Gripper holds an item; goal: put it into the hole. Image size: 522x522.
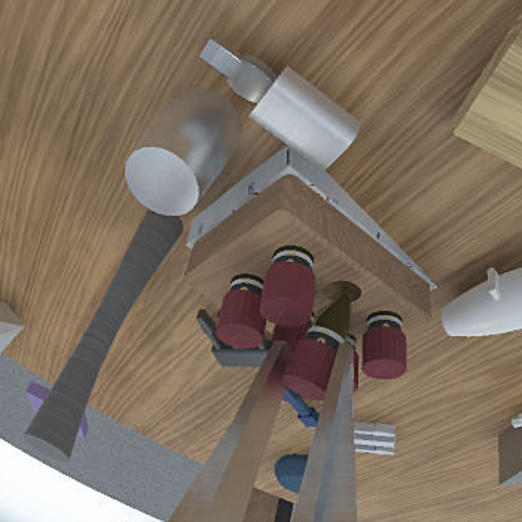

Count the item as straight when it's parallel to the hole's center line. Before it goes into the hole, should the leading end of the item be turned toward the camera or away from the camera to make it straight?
away

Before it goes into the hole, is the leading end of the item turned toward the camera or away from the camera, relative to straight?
toward

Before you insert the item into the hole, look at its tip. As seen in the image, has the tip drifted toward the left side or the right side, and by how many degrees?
The right side, 19 degrees

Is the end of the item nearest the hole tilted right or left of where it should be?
right

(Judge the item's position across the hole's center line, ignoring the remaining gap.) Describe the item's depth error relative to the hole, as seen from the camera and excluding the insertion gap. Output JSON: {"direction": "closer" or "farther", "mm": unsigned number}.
{"direction": "closer", "mm": 3}

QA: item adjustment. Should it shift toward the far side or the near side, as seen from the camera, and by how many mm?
Far side, 3 mm

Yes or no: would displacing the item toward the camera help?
No

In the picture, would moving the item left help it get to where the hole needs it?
Yes

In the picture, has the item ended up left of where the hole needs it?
No
